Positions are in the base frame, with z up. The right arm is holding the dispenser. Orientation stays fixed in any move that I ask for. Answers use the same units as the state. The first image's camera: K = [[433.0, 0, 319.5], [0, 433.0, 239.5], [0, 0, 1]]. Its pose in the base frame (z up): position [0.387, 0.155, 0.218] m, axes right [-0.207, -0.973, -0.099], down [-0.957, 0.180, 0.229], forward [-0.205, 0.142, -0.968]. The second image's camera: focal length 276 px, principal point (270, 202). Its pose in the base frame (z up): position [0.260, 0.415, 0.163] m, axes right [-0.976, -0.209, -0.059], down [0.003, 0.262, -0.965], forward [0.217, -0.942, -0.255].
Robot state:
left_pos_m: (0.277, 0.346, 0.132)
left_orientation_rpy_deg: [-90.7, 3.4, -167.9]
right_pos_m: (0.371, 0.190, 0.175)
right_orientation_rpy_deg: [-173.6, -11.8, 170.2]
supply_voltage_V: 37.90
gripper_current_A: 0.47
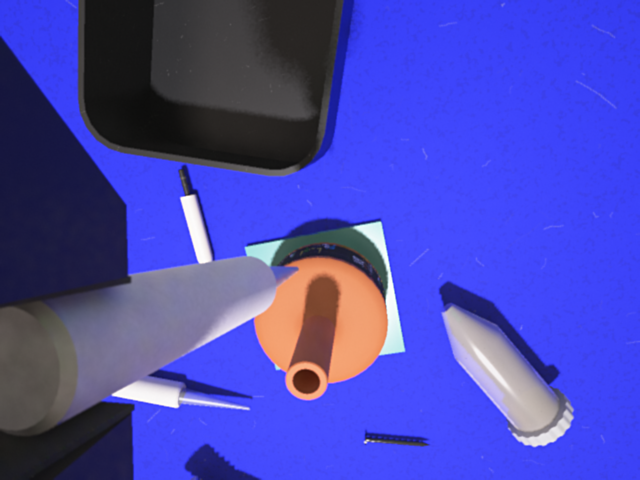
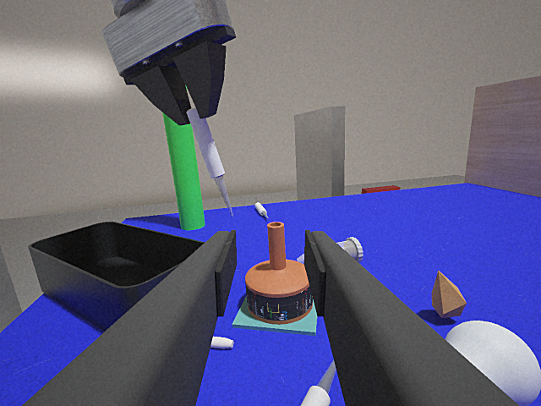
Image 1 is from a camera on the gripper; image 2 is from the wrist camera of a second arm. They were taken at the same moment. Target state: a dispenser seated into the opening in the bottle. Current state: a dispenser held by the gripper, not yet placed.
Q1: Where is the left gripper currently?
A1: (0.277, 0.346, 0.132)
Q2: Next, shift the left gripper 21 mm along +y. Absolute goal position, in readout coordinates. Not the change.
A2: (0.277, 0.367, 0.132)
